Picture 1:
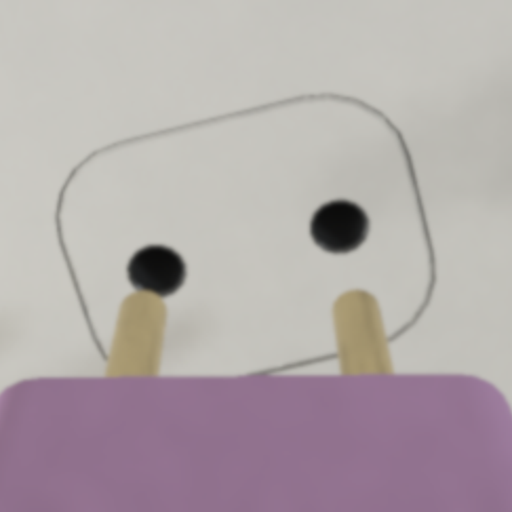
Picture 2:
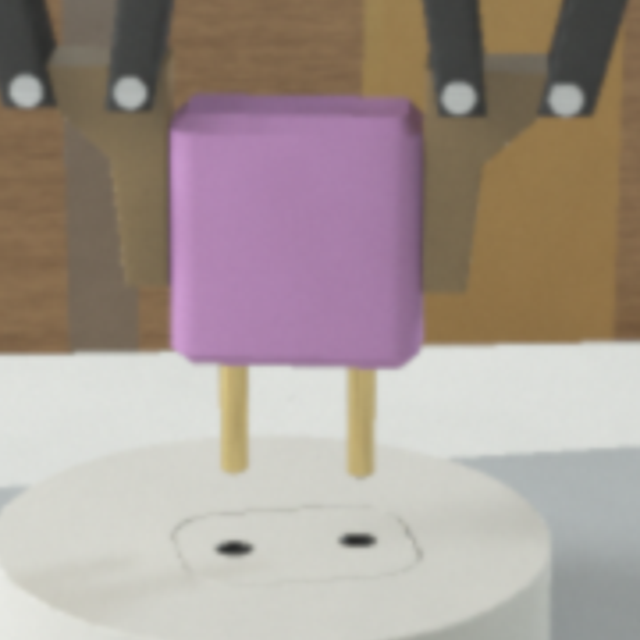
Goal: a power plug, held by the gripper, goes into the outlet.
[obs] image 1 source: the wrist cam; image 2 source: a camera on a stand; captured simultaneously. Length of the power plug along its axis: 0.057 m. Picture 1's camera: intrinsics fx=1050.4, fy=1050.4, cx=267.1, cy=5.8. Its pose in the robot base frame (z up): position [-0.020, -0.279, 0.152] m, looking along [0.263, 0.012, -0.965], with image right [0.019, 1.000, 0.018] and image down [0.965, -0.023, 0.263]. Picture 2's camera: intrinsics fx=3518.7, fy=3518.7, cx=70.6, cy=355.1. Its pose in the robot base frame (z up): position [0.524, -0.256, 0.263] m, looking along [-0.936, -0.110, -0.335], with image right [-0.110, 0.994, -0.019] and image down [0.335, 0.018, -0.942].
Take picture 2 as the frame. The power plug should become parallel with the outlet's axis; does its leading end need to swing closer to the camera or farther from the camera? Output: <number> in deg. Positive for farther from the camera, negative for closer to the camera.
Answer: 0

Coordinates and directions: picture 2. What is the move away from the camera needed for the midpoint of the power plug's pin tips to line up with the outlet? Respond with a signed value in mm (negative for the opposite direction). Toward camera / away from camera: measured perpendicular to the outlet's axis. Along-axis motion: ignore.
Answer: -0.3

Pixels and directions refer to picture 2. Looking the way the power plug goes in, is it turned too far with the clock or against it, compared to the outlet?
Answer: With it

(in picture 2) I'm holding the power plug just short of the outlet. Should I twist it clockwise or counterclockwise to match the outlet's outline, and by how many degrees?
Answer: Counterclockwise, 15 degrees.
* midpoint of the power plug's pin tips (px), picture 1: (249, 308)
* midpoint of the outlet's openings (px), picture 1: (247, 249)
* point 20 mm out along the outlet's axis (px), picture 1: (247, 367)
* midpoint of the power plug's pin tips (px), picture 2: (297, 471)
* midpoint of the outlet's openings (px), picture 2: (296, 544)
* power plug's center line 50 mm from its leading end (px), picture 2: (298, 152)
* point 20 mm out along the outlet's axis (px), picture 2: (296, 420)
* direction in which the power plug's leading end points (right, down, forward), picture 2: [0.02, 0.94, 0.34]
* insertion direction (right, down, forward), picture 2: [0.02, 0.94, 0.34]
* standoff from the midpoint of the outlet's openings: 11.6 mm
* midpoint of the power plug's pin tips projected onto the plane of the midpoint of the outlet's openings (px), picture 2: (297, 543)
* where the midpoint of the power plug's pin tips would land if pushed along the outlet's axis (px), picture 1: (249, 246)

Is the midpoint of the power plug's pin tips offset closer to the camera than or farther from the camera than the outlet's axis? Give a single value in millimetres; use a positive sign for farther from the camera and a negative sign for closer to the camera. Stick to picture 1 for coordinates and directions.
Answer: -0.4
